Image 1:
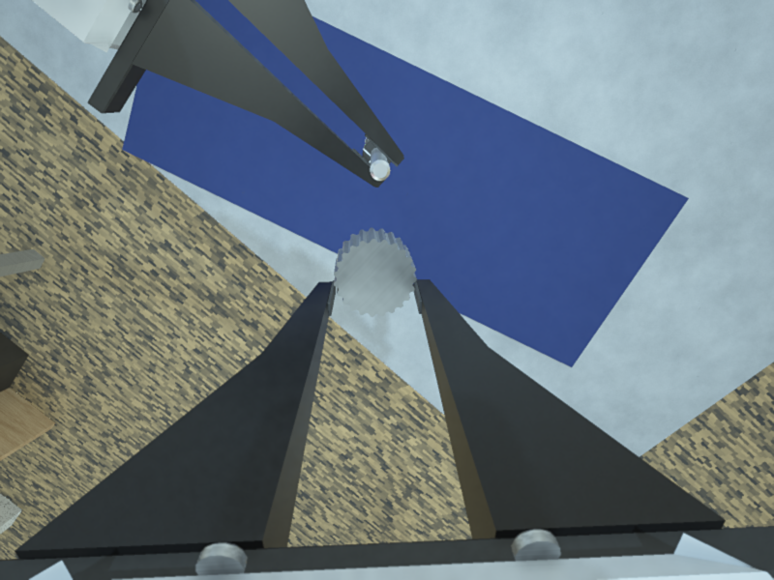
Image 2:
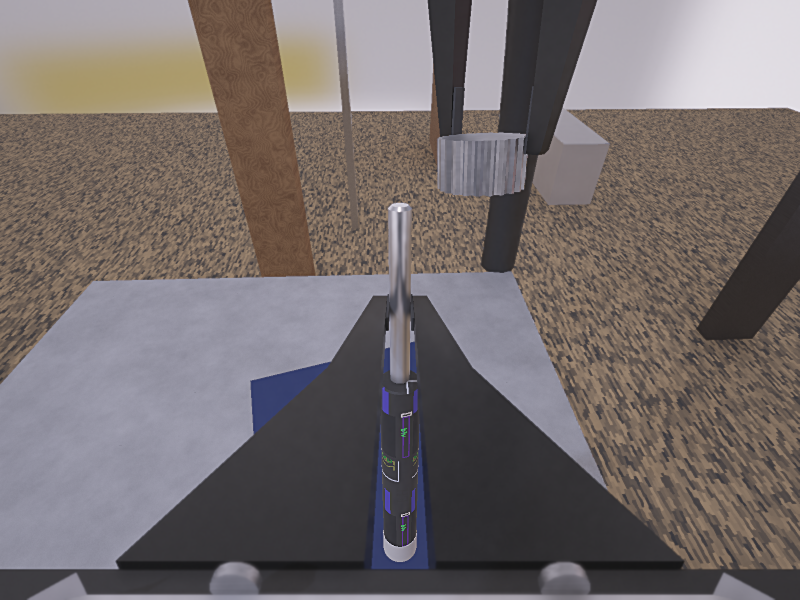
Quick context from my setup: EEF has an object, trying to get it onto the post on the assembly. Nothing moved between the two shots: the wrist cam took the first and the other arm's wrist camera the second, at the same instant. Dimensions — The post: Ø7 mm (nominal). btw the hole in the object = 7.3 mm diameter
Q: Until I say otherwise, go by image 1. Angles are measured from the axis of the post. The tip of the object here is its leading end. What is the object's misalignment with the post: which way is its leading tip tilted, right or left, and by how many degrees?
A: Left, 2 degrees
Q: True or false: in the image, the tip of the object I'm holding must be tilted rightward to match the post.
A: True
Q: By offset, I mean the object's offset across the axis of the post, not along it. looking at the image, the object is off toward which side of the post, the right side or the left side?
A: the left side
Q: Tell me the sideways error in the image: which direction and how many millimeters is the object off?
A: Left, 2.8 mm
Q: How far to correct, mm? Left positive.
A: -2.8 mm
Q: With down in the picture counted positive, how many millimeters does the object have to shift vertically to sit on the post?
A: -34.2 mm
